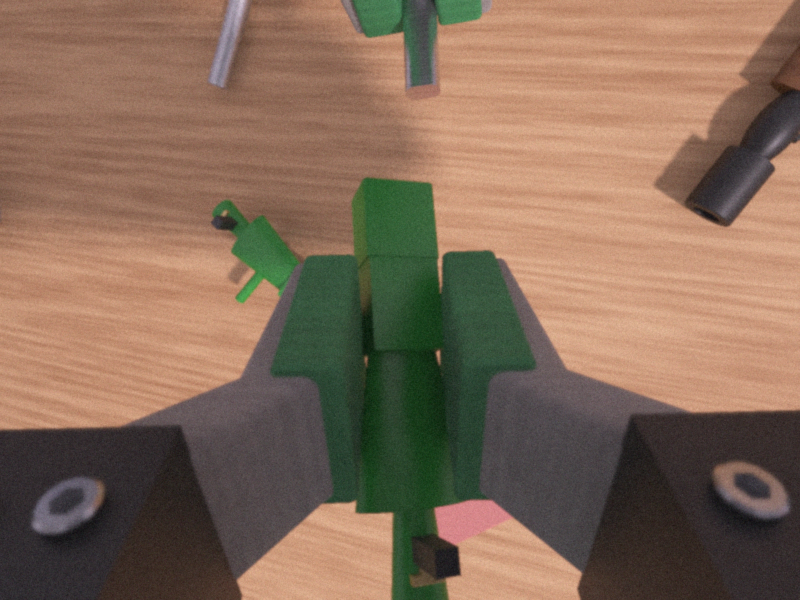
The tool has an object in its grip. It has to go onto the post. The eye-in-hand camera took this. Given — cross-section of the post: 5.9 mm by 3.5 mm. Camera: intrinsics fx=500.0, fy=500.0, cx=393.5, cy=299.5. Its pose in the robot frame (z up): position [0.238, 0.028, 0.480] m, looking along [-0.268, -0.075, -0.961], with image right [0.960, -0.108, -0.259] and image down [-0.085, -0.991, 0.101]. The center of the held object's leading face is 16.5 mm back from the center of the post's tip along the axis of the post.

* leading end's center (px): (390, 191)
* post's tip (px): (422, 92)
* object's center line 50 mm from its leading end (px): (414, 525)
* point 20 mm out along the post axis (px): (427, 205)
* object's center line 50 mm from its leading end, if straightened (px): (399, 525)
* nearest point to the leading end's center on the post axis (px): (426, 185)
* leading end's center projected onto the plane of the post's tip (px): (388, 100)

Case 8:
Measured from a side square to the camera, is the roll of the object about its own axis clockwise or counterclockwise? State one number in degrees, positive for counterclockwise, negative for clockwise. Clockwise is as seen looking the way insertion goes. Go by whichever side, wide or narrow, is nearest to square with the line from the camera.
-19

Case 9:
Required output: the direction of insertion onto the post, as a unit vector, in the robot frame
[0.00, 0.95, -0.31]

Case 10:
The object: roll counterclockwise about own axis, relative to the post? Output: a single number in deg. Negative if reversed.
-29

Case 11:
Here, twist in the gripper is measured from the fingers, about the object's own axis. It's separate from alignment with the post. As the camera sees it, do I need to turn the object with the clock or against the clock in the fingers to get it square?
against

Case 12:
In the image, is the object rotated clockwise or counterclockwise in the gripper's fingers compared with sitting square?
clockwise

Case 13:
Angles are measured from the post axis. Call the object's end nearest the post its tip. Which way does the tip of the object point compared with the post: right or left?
Left

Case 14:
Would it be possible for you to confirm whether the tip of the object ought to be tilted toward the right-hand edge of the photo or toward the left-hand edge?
It ought to be tilted toward the right-hand edge.

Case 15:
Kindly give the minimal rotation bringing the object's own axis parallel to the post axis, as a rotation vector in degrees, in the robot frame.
[0, -1, -2]

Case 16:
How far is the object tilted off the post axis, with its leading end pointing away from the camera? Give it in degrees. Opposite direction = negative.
0

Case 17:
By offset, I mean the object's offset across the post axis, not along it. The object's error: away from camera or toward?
Away from the camera.

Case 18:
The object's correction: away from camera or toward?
Toward the camera.

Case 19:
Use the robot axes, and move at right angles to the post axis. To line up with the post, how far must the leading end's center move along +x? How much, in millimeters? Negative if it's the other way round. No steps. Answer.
6.0
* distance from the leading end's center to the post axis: 6.0 mm
